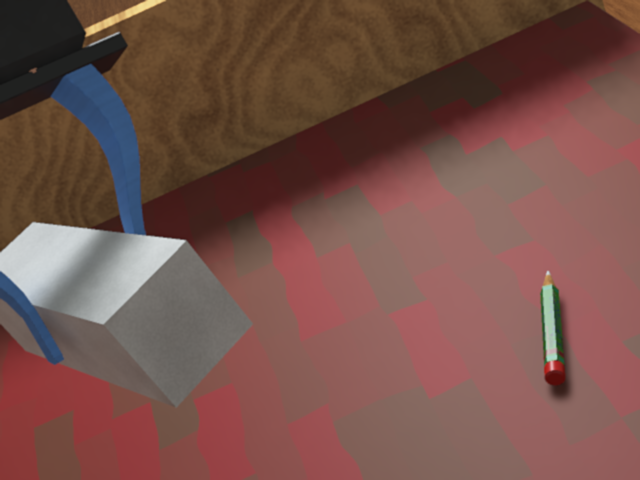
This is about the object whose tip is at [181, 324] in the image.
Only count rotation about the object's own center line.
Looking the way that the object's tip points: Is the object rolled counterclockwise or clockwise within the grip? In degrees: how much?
clockwise, 16 degrees

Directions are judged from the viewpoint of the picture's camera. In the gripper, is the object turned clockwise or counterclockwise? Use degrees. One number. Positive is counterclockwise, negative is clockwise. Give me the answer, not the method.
+16

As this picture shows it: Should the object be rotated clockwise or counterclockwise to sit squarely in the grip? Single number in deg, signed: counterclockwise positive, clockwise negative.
-16
